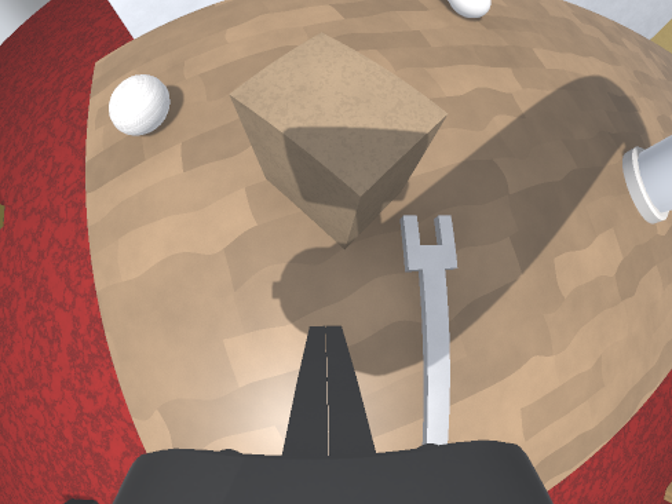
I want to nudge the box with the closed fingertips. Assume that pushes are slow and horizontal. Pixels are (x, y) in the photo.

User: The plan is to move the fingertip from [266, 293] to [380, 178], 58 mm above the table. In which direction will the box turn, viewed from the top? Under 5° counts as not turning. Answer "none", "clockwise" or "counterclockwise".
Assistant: counterclockwise
